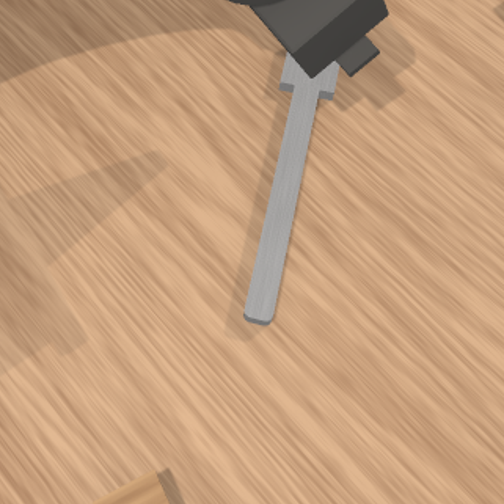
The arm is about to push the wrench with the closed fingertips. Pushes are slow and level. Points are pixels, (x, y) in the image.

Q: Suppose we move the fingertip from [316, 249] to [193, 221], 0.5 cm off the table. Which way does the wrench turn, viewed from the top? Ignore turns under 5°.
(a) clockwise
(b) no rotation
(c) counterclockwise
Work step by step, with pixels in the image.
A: In the image, it goes mostly left.
The center of mass is at [291, 158].
The push's line passes below the center of mass.
Pushing left, below the center of mass, turns it clockwise.
Answer: a
